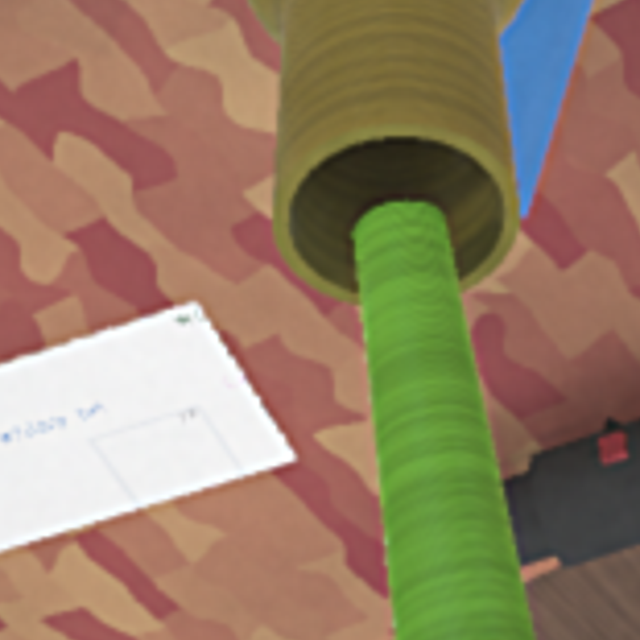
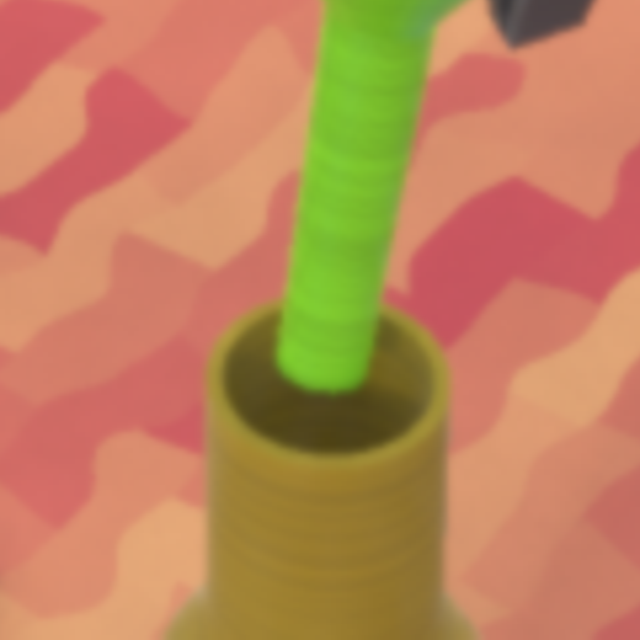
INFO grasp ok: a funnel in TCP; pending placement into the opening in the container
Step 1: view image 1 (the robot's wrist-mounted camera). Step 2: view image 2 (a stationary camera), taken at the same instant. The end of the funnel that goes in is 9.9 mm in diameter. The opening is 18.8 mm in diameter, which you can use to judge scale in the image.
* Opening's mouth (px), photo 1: (397, 219)
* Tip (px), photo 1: (399, 230)
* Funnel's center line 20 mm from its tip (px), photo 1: (433, 445)
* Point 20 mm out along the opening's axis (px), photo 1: (403, 405)
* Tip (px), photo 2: (321, 363)
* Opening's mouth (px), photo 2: (328, 378)
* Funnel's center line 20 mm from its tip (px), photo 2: (354, 174)
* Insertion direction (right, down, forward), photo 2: [0.05, 0.84, 0.55]
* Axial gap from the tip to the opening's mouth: 2 mm
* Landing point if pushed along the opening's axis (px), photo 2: (321, 378)
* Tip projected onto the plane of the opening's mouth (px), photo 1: (399, 214)
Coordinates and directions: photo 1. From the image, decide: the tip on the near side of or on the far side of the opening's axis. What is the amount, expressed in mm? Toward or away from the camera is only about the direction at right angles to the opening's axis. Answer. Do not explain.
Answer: 1 mm to the near side
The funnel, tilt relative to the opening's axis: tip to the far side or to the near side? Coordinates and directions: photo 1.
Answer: Near side
